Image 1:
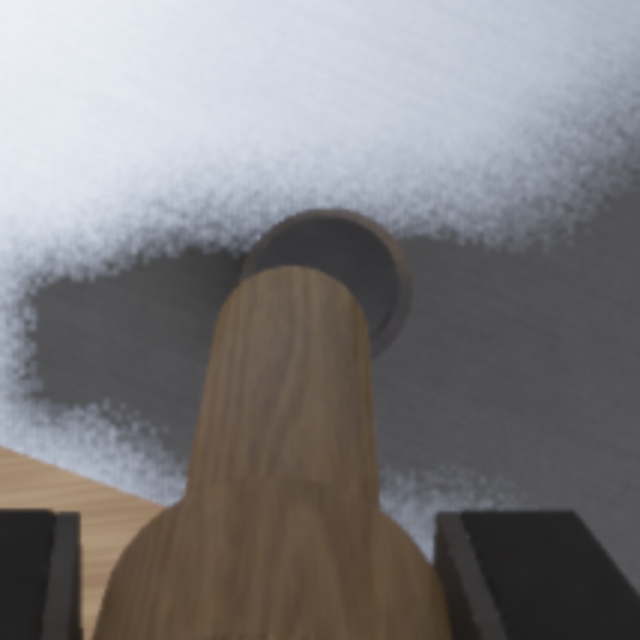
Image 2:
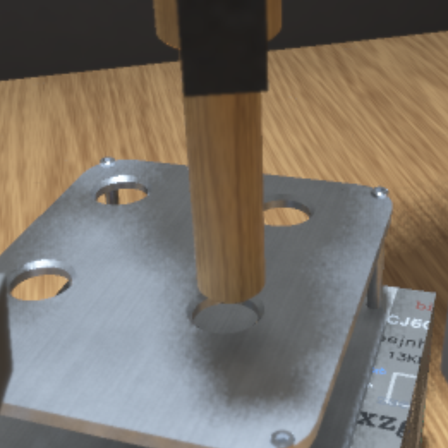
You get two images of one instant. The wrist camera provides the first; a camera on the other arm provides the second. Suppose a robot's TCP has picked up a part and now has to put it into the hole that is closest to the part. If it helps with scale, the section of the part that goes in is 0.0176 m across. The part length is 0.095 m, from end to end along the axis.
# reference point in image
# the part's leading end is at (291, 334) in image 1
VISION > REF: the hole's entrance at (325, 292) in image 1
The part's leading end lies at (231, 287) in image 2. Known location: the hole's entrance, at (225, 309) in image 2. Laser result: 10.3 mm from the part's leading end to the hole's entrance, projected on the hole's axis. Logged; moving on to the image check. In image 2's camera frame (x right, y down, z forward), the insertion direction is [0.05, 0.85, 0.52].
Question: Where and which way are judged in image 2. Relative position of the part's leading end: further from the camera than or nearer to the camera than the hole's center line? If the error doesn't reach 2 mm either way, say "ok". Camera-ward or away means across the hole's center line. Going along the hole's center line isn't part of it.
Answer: Nearer
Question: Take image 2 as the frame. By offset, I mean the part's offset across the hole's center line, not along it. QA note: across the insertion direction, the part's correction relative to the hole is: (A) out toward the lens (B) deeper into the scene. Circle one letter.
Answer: B
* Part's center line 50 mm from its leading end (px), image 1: (280, 519)
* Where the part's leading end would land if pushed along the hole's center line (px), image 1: (287, 306)
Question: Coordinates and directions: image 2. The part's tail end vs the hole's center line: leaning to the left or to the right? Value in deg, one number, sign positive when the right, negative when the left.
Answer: 0
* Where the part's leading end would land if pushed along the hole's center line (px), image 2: (233, 319)
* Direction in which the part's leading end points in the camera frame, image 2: [0.05, 0.81, 0.58]
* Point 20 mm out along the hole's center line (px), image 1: (339, 348)
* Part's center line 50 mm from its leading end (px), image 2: (222, 114)
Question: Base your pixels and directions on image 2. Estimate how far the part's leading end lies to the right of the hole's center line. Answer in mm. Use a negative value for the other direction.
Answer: 1.9
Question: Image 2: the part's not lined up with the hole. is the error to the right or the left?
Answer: to the right
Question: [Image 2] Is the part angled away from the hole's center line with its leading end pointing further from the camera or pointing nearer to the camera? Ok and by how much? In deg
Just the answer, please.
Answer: Further, 4 deg
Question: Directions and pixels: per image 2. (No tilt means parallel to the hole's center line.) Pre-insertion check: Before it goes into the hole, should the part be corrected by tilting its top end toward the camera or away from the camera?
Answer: Its top end should be tilted 4° away from the camera.
